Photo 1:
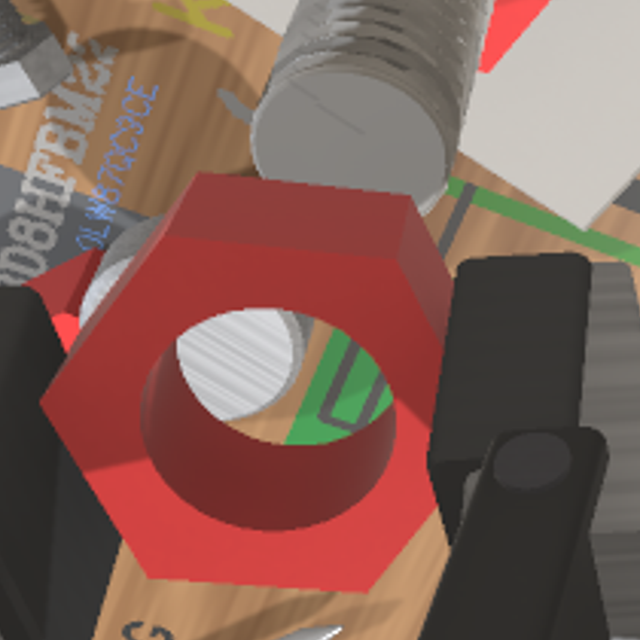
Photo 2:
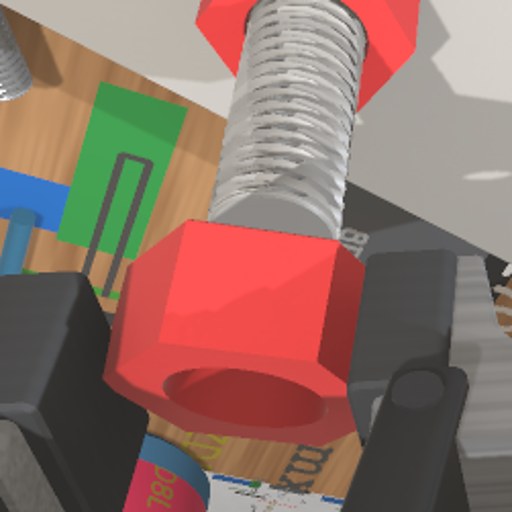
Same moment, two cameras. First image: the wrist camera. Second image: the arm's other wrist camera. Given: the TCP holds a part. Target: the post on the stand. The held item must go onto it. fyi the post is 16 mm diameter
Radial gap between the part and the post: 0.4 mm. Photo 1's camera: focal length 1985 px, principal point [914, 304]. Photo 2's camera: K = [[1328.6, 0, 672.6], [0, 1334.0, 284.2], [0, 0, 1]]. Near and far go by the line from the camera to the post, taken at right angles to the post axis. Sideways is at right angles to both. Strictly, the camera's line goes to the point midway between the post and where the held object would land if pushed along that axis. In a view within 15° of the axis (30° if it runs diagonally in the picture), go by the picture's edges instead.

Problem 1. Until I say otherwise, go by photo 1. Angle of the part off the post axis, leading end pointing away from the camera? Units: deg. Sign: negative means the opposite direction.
15
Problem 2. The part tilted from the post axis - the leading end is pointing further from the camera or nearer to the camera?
Further
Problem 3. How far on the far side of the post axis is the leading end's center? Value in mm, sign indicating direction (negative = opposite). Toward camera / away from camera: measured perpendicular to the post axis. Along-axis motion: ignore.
8.6
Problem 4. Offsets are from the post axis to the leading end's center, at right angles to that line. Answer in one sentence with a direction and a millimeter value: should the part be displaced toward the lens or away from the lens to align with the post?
It should be displaced 8.6 mm toward the lens.
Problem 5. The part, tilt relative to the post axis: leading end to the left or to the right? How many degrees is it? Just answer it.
0°
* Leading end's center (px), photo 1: [294, 344]
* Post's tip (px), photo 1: [351, 154]
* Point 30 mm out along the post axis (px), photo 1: [273, 395]
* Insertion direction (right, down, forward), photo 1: [-0.06, -0.59, 0.81]
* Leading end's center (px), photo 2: [269, 282]
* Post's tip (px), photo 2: [272, 239]
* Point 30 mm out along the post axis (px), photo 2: [235, 450]
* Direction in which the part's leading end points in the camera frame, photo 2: [0.04, -0.89, 0.45]
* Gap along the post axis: 13.7 mm
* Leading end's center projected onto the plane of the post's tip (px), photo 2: [285, 191]
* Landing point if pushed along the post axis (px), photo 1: [327, 240]
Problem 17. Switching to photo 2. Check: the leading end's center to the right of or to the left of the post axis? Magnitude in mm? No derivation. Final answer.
0.6 mm right
